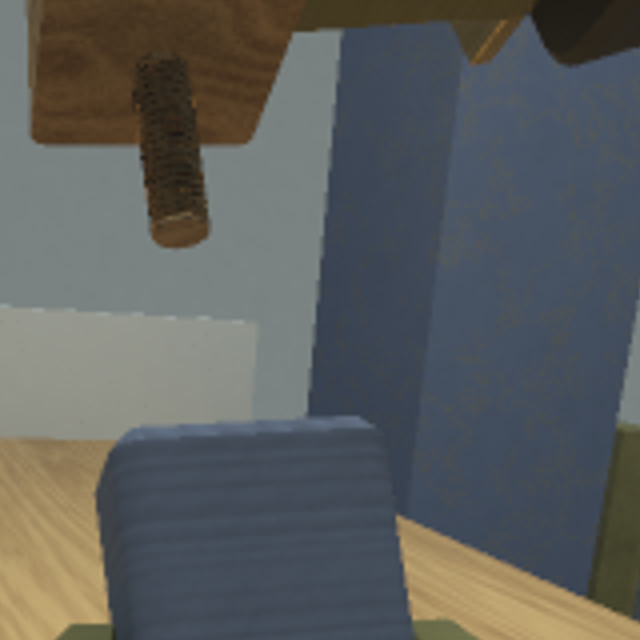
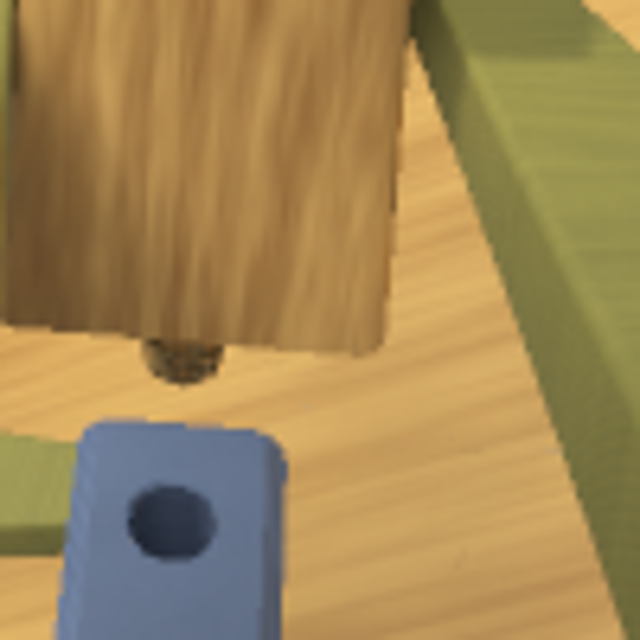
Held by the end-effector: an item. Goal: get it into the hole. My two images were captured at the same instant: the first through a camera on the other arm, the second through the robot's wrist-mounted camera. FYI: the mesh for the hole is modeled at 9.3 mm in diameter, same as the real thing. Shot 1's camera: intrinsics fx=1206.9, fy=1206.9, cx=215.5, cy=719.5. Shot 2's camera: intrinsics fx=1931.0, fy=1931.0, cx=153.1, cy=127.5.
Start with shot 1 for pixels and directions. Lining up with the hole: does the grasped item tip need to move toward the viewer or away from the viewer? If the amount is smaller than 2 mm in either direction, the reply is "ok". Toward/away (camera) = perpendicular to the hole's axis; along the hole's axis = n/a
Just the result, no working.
ok
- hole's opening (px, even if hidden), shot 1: [209, 448]
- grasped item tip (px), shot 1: [181, 234]
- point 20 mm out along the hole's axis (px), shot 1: [188, 299]
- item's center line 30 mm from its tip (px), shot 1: [153, 21]
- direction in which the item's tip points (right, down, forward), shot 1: [0.13, 0.98, -0.12]
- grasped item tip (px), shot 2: [182, 353]
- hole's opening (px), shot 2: [173, 520]
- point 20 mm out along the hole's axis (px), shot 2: [183, 408]
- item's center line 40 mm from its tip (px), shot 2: [209, 48]
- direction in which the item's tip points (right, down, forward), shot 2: [-0.04, 0.69, 0.72]
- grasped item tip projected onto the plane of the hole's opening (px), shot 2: [168, 520]
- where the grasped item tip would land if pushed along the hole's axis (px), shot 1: [210, 447]
